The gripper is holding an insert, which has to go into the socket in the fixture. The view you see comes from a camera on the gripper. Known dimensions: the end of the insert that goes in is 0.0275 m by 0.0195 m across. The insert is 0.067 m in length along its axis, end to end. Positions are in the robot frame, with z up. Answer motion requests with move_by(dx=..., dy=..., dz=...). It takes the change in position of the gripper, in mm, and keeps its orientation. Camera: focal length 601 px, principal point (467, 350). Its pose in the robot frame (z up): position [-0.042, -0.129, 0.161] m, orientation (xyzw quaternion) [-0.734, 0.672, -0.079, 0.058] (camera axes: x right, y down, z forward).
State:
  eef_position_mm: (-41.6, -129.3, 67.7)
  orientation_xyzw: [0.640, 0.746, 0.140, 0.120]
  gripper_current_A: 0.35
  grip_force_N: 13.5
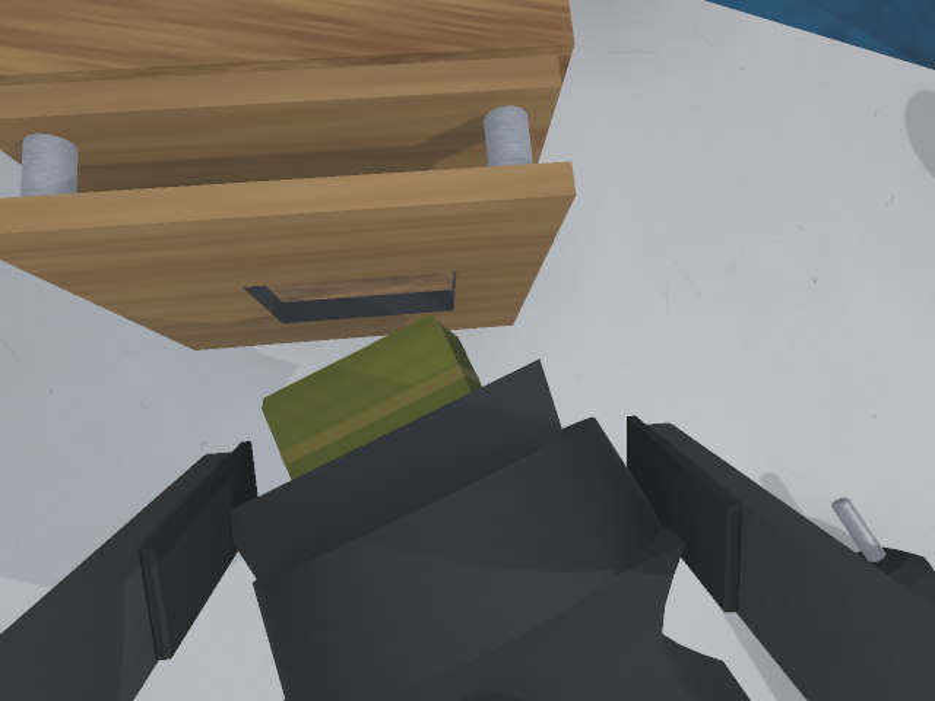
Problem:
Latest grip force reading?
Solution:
13.5 N
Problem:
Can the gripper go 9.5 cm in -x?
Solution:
move_by(dx=-95.0, dy=0.0, dz=0.0)
